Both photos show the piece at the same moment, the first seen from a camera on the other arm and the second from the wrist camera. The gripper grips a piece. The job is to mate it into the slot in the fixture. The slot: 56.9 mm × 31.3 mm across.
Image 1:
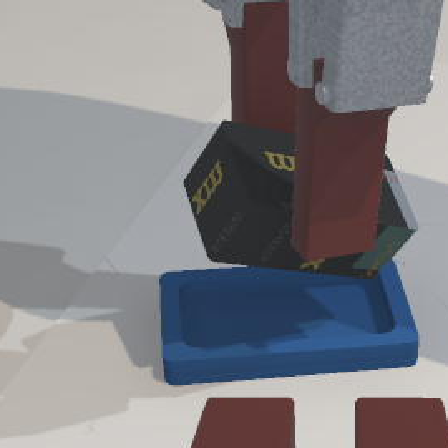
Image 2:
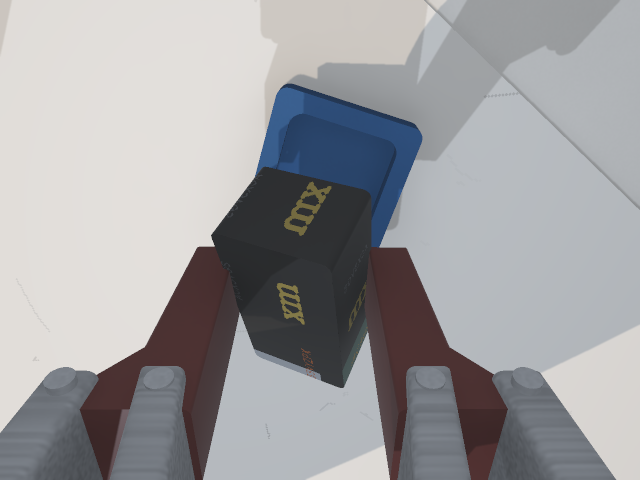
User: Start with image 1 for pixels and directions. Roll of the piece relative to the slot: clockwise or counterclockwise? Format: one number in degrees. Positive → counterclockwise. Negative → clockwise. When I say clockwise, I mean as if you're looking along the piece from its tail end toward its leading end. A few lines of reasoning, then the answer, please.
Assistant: Across its leading end, its midline runs from [194, 219] to [360, 241]
Matched to the slot, that would run from [191, 196] to [365, 262]
So it's rolled about 17° counterclockwise
So: 17

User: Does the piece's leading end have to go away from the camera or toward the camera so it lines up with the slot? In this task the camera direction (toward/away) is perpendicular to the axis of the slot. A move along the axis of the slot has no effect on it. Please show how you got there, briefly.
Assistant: Image 1: leading end at [282, 231], slot at [285, 306]
Image 2: leading end at [322, 254], slot at [317, 218]
Let g be the gap along the axis, d the offset away from image 1's camera, and s the offset to the right in image 1
s ≈ -0.4 mm
In image 1 it looks 19.7 mm out along the axis: 0.82 g + 0.57 d = 19.7
In image 2 it looks 2.5 mm across the axis (right is positive): 0.96 d - 0.28 s = 2.5
Solving: g = 22.3 mm, d = 2.5 mm
So: Toward

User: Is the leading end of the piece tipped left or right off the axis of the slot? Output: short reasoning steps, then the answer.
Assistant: Leading end at [282, 231]
10 mm back along its center line: [301, 206]
If it were straight, that would be at [281, 197]
The difference has a component of 19.7 px right
At about 3.9 px/mm, that's 19.7 / 3.9 = 5.1 mm
Its tail end leans asin(5.1 / 10) = 31° that way, so its leading end points left
So: Left

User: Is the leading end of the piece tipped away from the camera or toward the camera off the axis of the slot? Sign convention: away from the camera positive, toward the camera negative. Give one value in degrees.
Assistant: 13
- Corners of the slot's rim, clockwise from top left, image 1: [178, 281], [378, 267], [398, 331], [182, 348]
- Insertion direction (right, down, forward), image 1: [-0.03, 0.78, 0.63]
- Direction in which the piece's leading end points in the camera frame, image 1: [-0.54, 0.54, 0.65]
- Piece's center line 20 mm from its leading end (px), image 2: [288, 316]
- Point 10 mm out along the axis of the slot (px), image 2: [315, 232]
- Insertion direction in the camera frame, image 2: [0.04, -0.43, 0.90]
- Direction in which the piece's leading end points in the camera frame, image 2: [0.40, -0.71, 0.58]
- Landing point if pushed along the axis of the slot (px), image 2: [325, 220]
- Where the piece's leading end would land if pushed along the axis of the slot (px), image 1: [283, 300]

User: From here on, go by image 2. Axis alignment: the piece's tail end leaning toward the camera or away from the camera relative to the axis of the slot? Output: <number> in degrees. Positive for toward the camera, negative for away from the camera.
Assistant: -27

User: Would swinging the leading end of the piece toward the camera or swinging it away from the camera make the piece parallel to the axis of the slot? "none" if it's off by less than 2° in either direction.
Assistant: Away
